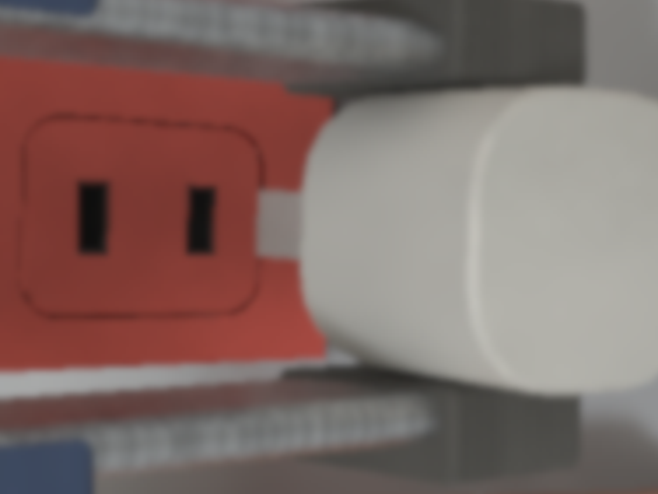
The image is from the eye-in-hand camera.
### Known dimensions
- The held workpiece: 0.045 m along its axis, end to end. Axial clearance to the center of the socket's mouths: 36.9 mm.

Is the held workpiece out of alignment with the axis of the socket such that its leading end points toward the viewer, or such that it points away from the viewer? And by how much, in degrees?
2.8° away
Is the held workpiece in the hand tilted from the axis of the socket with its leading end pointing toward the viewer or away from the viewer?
away
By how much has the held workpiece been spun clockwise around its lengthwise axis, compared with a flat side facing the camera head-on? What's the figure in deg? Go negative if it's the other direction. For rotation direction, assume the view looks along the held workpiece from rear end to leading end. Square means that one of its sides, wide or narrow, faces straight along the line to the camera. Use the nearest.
-2.4
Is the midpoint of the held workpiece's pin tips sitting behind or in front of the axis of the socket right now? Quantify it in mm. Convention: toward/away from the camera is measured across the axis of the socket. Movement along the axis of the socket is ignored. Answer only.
0 mm
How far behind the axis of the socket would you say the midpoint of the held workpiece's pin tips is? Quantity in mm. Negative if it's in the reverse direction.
0
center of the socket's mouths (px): (148, 219)
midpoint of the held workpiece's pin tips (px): (323, 224)
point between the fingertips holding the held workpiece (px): (493, 234)
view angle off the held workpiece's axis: 28.9°
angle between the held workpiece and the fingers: 85.8°
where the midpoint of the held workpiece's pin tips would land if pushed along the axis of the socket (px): (146, 219)
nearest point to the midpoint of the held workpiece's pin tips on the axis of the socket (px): (325, 223)
